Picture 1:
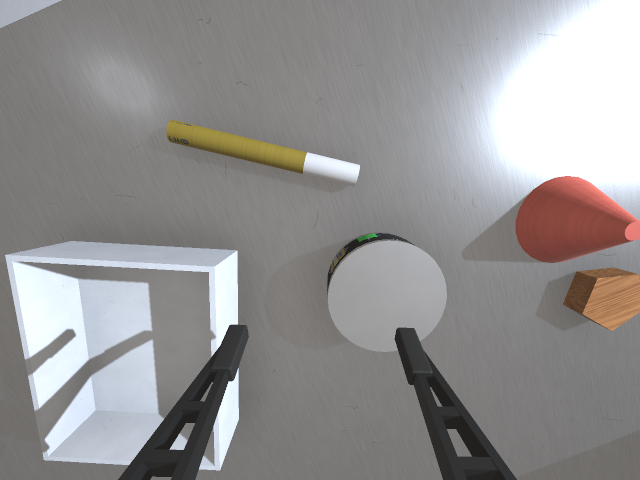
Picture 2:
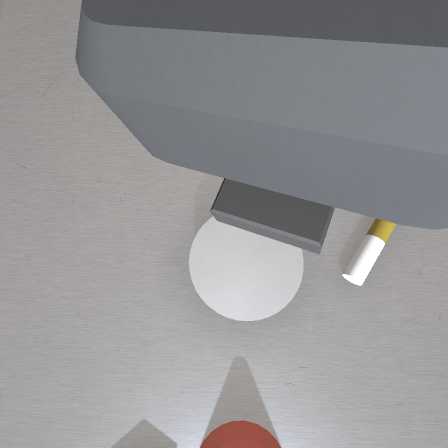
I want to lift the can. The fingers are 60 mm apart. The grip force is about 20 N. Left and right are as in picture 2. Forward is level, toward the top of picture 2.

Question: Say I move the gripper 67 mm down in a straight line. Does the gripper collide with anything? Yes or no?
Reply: No
